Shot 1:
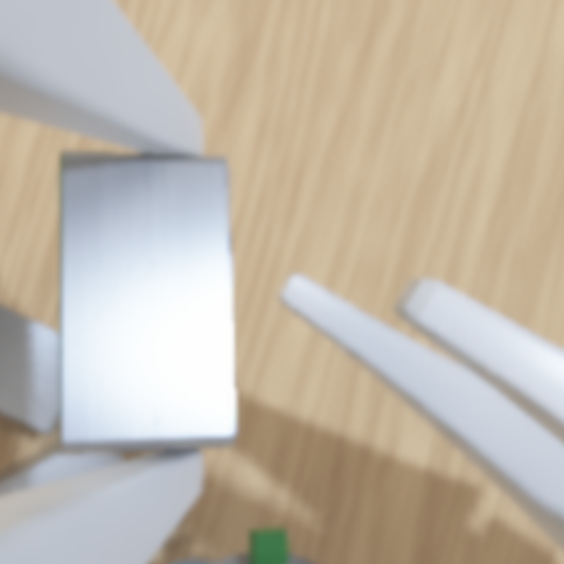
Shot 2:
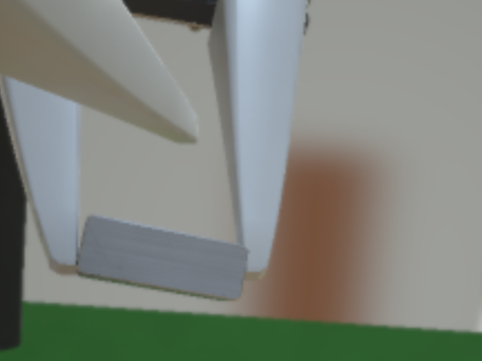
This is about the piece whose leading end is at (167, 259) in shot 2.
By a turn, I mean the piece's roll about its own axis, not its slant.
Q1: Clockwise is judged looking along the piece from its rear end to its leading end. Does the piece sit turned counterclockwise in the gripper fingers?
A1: Yes

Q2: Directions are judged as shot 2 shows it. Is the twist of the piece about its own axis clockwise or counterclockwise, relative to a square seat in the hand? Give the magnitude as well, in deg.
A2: Clockwise, 8°
